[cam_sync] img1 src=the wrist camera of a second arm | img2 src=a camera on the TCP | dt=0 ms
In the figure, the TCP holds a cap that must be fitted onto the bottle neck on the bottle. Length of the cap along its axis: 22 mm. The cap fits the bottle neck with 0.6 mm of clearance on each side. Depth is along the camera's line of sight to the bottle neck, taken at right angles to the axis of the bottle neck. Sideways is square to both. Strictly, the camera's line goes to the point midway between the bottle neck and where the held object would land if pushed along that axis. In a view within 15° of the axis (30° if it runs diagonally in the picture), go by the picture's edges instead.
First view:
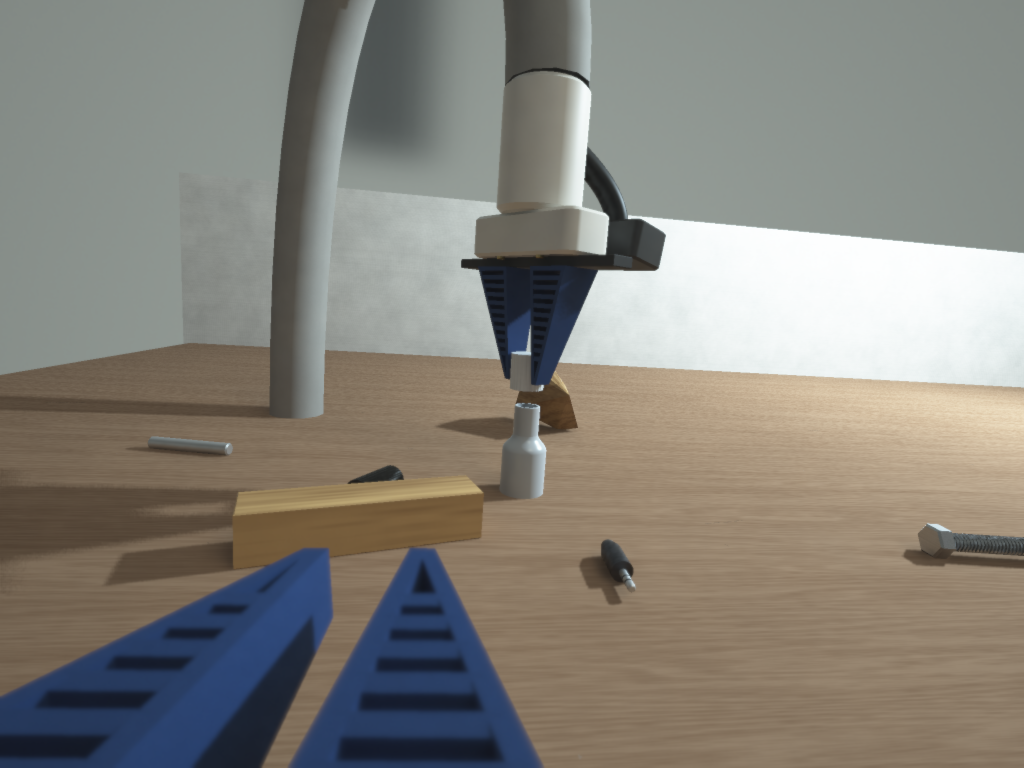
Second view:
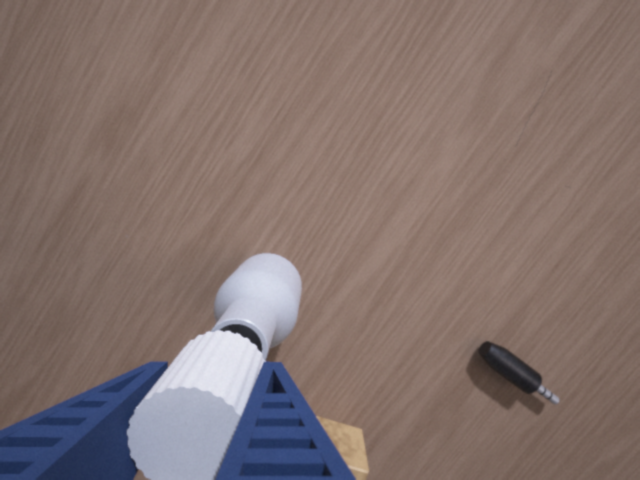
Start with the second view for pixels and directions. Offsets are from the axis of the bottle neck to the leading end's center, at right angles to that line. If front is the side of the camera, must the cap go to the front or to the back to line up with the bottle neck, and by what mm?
To the front, 1.4 mm.
